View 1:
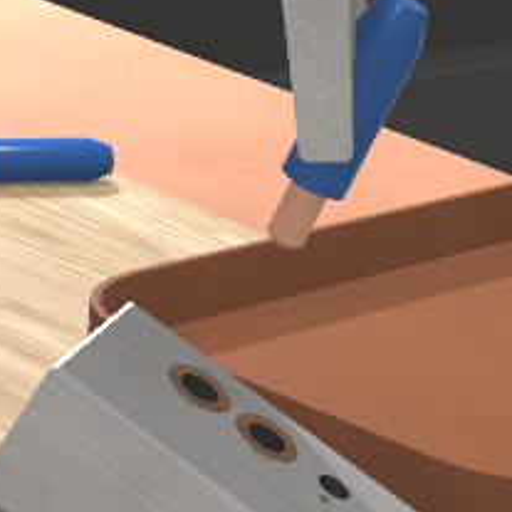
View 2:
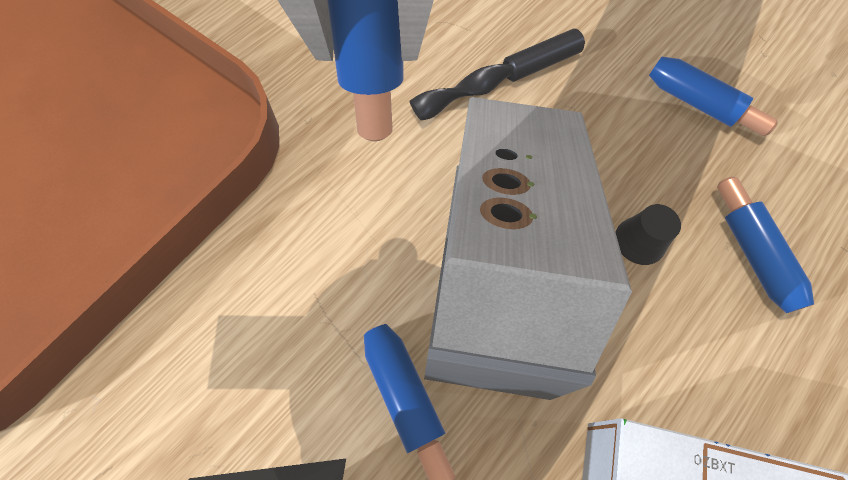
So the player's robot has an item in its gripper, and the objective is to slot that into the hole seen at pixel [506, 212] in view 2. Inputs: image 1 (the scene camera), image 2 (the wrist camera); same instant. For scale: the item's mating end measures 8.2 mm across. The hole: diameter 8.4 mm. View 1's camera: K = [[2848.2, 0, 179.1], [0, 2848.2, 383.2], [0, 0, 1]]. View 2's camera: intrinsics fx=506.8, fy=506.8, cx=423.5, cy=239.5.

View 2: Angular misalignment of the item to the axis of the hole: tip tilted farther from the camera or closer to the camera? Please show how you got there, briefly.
If it were straight, the item would be seen about 63° from end-on
It's seen about 57° from end-on
Its tail end leans 63 - 57 = 6° closer to the camera, so its tip points farther from the camera
Answer: Farther
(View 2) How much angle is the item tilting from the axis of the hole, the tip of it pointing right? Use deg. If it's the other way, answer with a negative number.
5
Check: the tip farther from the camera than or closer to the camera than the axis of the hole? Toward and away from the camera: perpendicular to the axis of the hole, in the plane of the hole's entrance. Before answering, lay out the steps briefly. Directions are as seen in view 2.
View 2: tip at (375, 134), hole at (506, 212)
View 1: tip at (282, 241), hole at (199, 388)
Let g be the gap along the axis, d the offset away from view 2's camera, and s the offset to the right in view 2
s ≈ -34.8 mm
In view 2 it looks 11.0 mm out along the axis: 0.83 g + 0.55 d + 0.09 s = 11.0
In view 1 it looks -2.9 mm across the axis (right is positive): 1.0 d - 0.07 s = -2.9
Solving: g = 20.6 mm, d = -5.3 mm
Answer: Closer
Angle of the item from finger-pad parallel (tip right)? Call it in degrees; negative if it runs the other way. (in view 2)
0
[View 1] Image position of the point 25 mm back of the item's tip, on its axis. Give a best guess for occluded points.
(337, 134)
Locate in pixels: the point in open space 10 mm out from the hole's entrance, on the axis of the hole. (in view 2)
(514, 180)
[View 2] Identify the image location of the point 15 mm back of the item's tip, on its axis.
(370, 73)
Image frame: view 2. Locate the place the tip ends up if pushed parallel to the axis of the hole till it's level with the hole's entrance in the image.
(372, 206)
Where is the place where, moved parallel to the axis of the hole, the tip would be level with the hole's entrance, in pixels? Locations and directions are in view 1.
(230, 317)
